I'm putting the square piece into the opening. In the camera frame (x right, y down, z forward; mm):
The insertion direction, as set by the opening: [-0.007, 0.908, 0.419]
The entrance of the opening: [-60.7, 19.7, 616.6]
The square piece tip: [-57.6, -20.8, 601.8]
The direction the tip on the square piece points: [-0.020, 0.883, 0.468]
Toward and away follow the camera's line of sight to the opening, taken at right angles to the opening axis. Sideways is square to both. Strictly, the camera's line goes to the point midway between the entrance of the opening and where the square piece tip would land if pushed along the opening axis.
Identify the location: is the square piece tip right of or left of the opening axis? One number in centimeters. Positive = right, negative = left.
0.3

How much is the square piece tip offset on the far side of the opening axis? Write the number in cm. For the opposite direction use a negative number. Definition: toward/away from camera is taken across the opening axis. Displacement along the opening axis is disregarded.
0.3

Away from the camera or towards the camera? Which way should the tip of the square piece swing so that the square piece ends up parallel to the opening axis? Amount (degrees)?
Towards, 3 degrees
